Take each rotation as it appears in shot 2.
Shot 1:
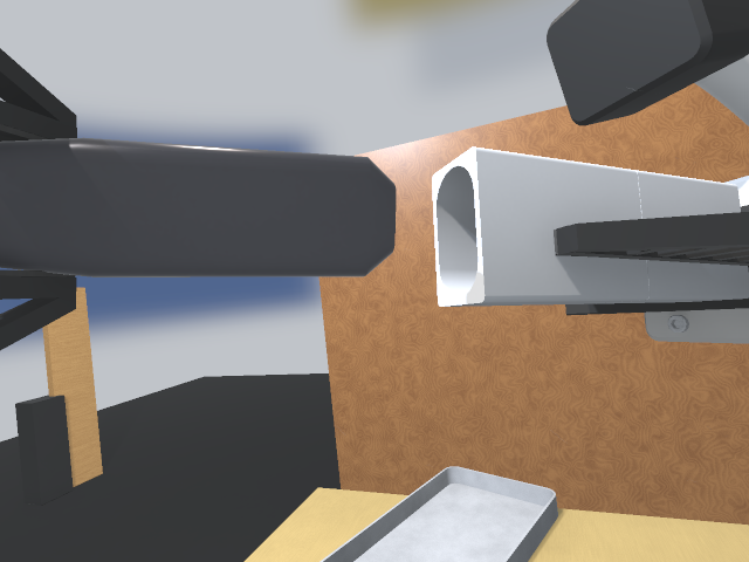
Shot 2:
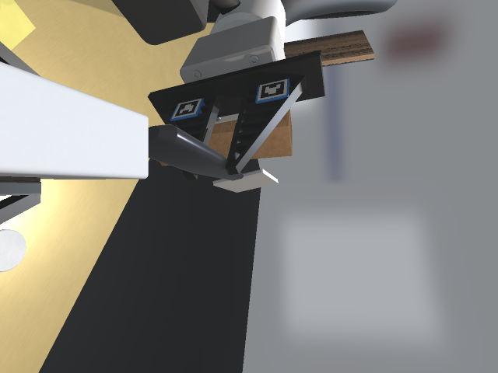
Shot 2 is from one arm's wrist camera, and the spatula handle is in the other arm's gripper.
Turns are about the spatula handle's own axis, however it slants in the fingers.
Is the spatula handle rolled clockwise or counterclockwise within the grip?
Counterclockwise
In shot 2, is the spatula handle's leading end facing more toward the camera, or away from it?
Toward
